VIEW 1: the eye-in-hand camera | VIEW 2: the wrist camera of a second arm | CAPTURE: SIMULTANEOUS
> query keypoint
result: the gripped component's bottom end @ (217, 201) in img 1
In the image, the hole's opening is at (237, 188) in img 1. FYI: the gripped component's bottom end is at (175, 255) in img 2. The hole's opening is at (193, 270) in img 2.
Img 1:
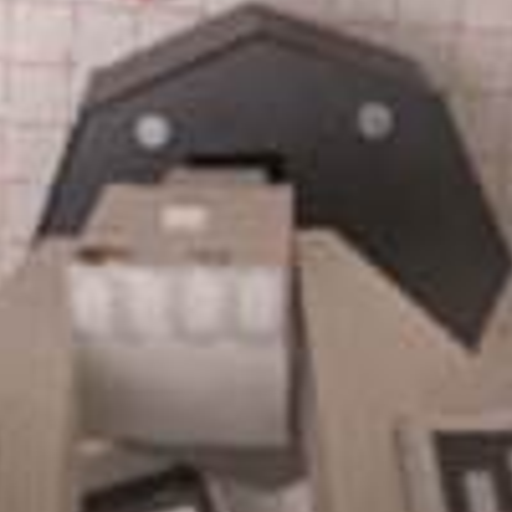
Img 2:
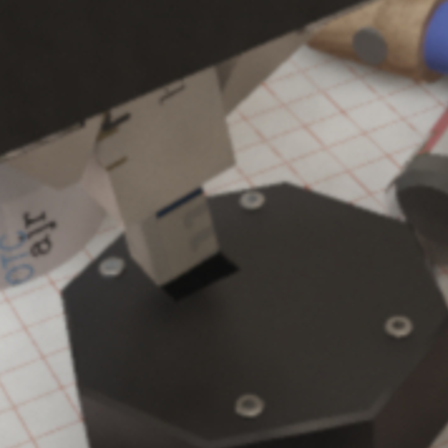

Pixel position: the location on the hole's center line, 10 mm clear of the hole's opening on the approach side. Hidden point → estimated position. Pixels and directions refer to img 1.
(241, 213)
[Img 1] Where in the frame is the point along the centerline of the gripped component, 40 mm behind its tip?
(180, 347)
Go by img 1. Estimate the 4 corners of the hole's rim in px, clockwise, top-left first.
(188, 156), (284, 152), (286, 219), (191, 223)
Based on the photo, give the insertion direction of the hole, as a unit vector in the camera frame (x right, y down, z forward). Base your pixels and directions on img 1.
[0.01, -0.25, 0.97]
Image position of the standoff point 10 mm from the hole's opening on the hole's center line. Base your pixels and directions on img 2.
(186, 223)
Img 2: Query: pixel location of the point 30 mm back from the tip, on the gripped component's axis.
(136, 116)
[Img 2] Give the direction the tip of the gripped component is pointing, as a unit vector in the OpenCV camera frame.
[0.19, 0.67, 0.72]
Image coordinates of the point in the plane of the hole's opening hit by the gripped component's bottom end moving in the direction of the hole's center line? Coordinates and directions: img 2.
(178, 277)
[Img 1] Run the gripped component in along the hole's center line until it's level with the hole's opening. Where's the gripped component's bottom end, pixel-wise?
(215, 189)
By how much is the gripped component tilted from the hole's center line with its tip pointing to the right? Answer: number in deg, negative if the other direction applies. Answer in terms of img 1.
7.2
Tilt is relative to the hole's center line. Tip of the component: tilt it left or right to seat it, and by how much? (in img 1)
Left by 7.2°
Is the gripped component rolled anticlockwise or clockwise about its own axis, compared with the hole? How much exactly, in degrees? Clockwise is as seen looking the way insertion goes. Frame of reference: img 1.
Clockwise, 0.6°
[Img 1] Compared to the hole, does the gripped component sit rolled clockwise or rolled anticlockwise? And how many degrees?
Clockwise, 0.6°
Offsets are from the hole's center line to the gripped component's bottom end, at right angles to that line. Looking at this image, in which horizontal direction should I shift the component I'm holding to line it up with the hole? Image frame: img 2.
To the right.
